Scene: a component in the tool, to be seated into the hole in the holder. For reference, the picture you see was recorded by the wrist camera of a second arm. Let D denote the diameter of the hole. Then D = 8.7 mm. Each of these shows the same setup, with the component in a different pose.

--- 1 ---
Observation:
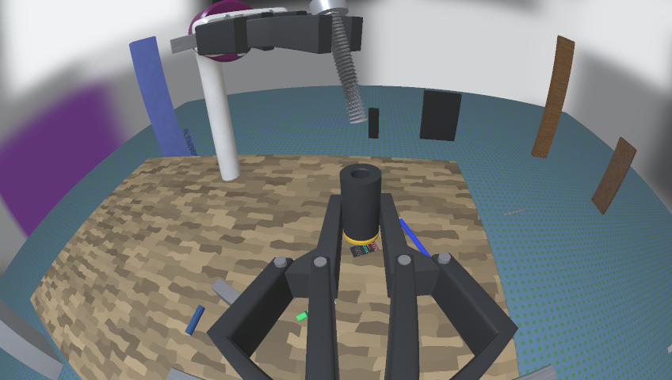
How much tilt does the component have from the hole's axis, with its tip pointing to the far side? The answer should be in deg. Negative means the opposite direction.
-12
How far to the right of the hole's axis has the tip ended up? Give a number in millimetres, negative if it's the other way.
-0.1
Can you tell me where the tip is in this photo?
[359, 122]
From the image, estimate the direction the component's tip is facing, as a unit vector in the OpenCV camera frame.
[0.24, 0.91, 0.34]

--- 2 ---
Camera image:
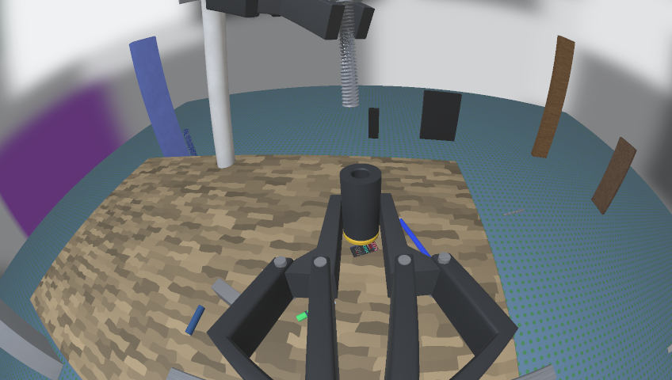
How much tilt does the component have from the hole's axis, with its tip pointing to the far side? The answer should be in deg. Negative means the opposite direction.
0
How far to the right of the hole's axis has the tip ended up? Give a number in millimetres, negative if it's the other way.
-3.4
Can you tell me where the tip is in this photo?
[350, 105]
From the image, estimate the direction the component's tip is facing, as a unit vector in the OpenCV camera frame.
[0.07, 0.83, 0.55]

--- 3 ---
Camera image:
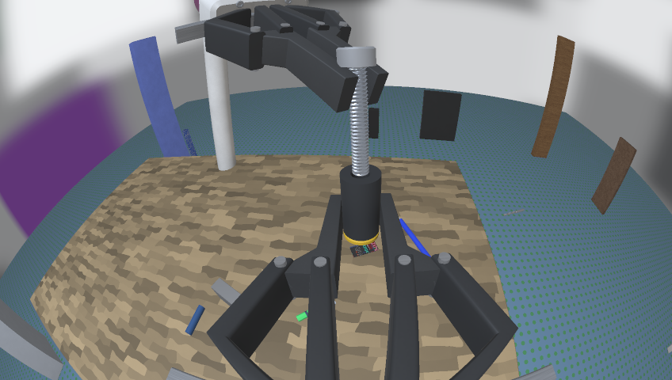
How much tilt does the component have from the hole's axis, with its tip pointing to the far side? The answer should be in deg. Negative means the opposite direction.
0
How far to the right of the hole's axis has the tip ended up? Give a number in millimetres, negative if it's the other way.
0.0
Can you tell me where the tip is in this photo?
[360, 172]
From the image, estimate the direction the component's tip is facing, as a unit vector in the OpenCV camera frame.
[0.07, 0.83, 0.55]

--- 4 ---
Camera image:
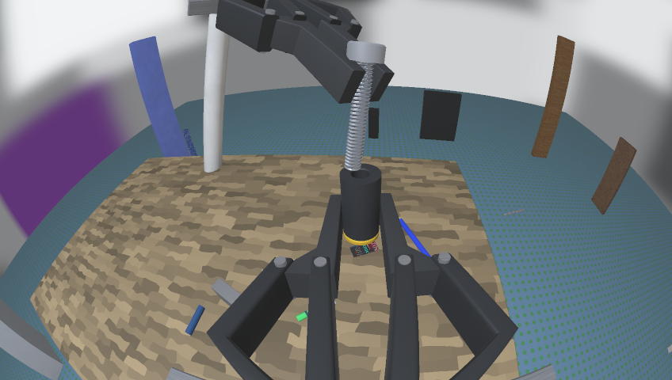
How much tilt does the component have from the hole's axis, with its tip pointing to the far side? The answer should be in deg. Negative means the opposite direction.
-1
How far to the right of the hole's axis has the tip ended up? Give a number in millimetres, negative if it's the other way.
-3.7
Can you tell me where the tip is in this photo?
[352, 167]
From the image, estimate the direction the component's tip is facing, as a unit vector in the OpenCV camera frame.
[-0.08, 0.84, 0.54]

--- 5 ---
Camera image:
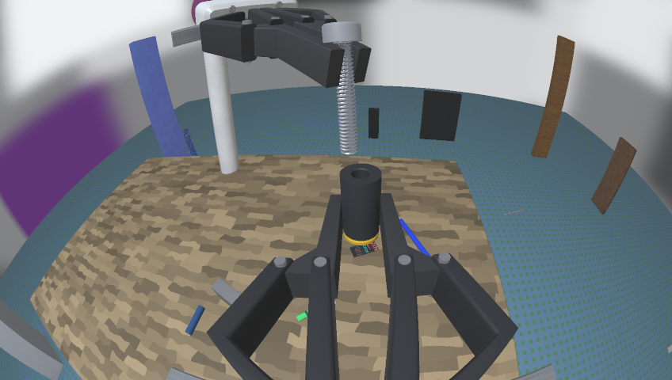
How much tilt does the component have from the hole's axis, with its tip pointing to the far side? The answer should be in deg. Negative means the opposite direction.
0
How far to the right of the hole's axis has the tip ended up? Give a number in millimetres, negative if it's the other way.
-4.9
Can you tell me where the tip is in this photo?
[349, 151]
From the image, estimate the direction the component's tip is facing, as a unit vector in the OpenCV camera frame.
[0.07, 0.83, 0.55]

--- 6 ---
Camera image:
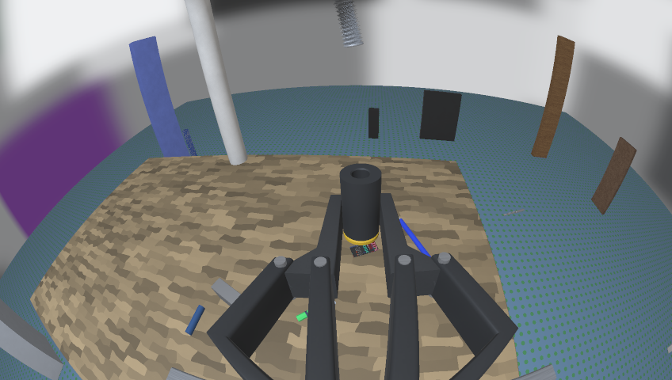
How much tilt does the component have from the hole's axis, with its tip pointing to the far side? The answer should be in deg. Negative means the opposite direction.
6
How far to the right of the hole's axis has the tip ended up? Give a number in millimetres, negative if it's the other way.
-0.8
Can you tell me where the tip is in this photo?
[353, 45]
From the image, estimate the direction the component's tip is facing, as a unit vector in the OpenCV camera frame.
[0.21, 0.76, 0.62]

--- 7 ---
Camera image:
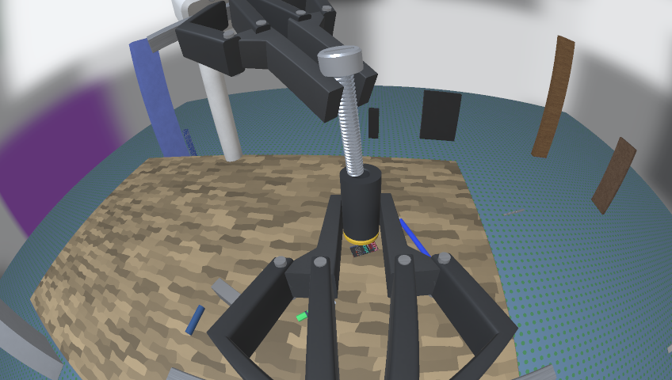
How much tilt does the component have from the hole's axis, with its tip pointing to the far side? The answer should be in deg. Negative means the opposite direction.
11
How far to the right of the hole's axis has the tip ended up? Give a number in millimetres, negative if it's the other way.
-2.4
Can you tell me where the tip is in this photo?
[355, 171]
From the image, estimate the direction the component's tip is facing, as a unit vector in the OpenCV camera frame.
[0.14, 0.70, 0.70]

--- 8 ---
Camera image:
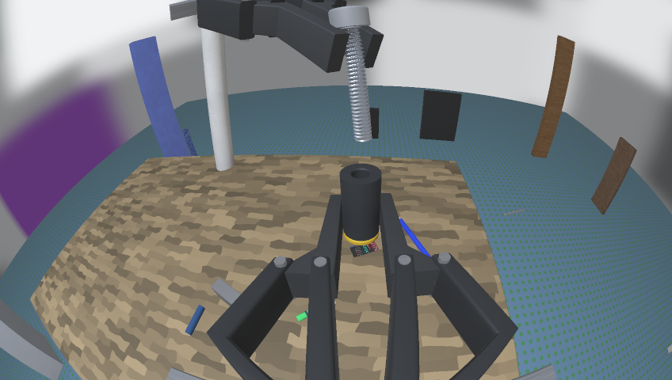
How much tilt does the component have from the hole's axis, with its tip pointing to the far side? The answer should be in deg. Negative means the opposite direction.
2
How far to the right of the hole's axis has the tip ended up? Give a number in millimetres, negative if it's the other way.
1.6
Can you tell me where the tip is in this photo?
[363, 138]
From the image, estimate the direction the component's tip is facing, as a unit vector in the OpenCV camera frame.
[0.14, 0.81, 0.57]
